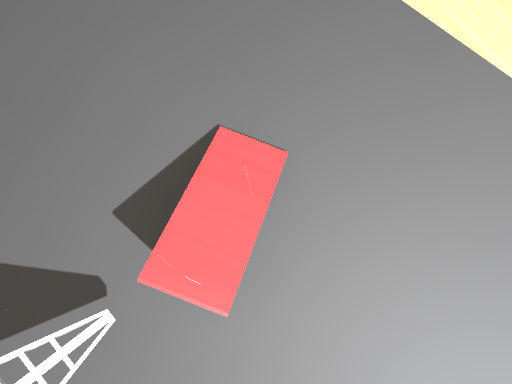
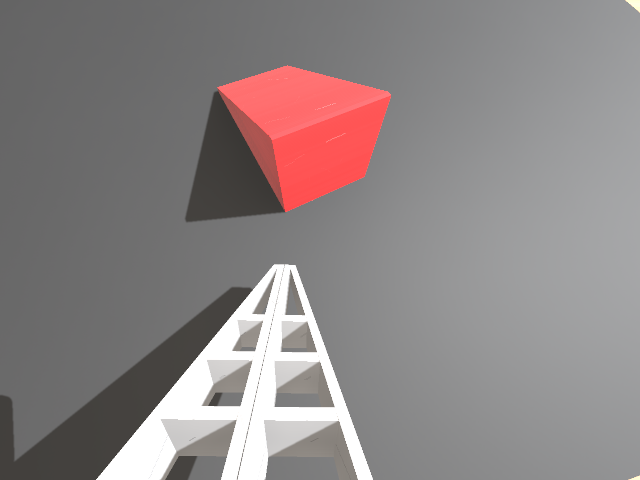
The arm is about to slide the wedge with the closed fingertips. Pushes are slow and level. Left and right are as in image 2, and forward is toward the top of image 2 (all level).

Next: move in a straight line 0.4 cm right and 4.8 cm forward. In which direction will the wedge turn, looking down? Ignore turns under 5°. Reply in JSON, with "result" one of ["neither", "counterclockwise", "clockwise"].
{"result": "neither"}

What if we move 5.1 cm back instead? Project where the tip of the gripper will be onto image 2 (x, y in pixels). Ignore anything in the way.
(276, 437)

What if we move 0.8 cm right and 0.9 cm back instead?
(306, 298)

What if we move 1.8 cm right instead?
(333, 273)

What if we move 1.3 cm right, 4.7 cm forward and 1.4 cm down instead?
(318, 187)
